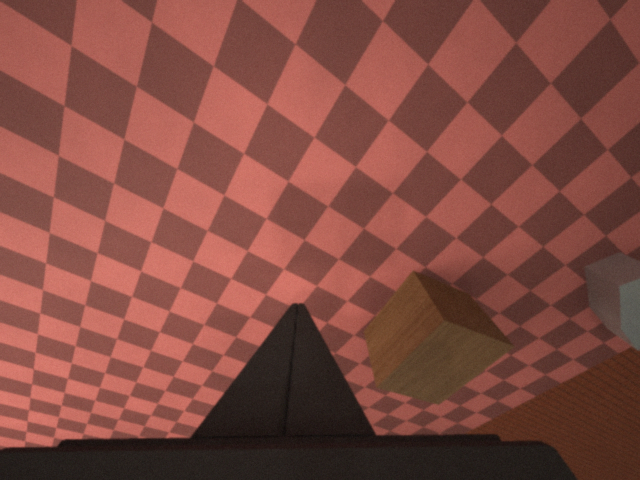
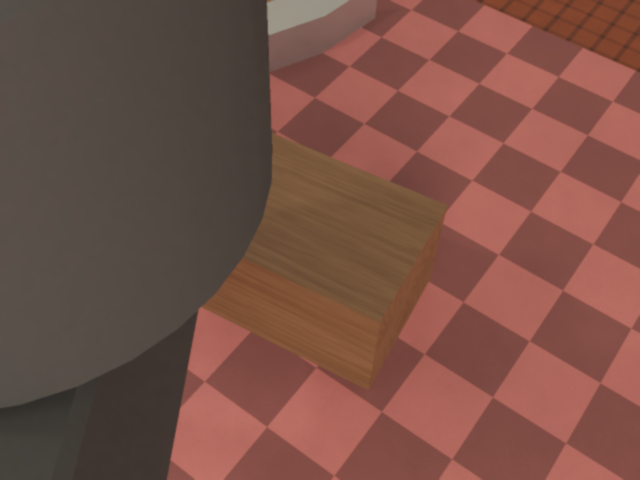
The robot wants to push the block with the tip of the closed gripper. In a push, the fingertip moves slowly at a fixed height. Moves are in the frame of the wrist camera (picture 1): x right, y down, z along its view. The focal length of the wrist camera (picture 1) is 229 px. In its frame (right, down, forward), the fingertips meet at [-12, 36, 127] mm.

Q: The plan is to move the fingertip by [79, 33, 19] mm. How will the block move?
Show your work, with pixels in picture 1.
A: The push goes from [298, 305] to [424, 349].
In picture 1, it goes mostly right.
The center of mass is at [425, 337]. Projected to the push's height, it's at [433, 351].
The push's line passes through the center of mass.
Pushing right, through the center of mass, slides it with almost no turn.
Answer: It slides along with almost no turn.
